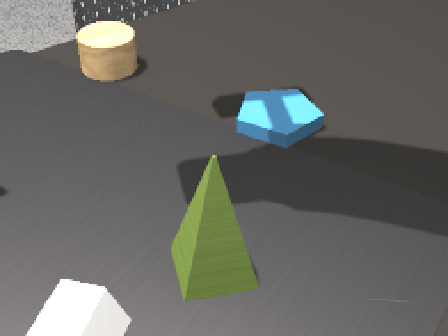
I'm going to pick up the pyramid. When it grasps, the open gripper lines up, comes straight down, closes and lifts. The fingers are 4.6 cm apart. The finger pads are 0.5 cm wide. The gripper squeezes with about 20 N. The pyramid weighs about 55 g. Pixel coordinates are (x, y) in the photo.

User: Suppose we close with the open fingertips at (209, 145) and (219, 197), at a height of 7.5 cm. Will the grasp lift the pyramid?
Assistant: Yes
